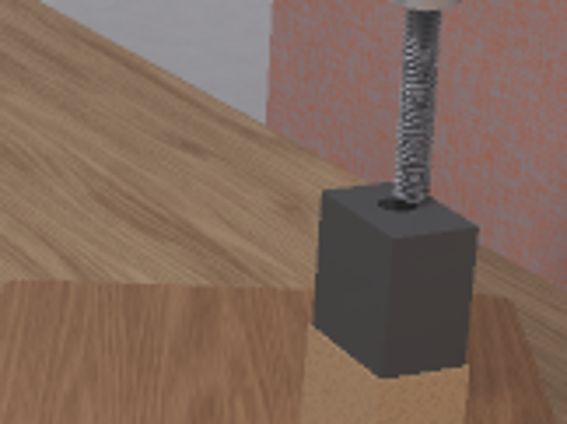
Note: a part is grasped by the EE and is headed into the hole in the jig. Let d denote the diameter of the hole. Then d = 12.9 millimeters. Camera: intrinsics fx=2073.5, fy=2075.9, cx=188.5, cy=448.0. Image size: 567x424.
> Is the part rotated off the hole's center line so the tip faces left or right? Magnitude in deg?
1 degree right

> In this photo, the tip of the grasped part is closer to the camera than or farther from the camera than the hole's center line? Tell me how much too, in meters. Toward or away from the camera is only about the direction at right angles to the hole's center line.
Hard to tell from this view: somewhere between 0.005 m closer and 0.009 m farther. A closer look or another angle would help.
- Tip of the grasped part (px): [411, 195]
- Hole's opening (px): [397, 204]
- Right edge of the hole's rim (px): [417, 206]
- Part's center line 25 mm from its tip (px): [416, 122]
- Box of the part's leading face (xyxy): [393, 187, 429, 202]
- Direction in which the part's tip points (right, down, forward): [-0.01, 0.86, 0.51]
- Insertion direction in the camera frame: [-0.04, 0.89, 0.45]
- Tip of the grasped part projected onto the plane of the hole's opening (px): [410, 203]
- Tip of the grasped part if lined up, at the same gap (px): [398, 196]
